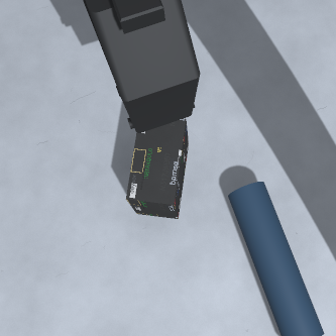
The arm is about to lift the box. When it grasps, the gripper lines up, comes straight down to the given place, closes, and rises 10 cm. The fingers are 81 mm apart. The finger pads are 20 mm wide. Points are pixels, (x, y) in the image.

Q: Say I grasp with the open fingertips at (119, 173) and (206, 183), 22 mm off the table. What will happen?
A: It's held firmly, and lifts cleanly.
